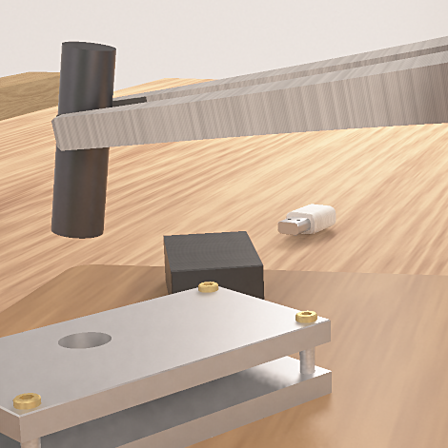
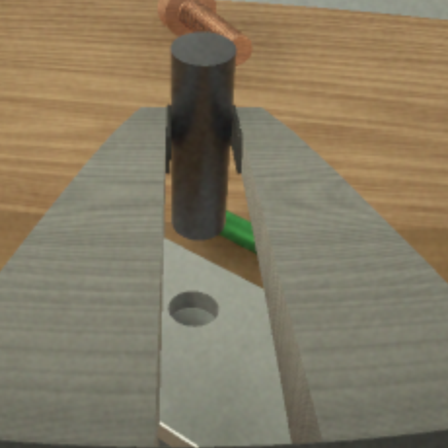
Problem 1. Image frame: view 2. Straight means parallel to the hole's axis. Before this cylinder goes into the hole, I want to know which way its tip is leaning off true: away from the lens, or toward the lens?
Away from the lens
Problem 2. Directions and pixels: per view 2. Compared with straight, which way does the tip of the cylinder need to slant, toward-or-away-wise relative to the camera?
Toward the camera
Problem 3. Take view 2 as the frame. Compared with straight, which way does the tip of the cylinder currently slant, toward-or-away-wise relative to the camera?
Away from the camera
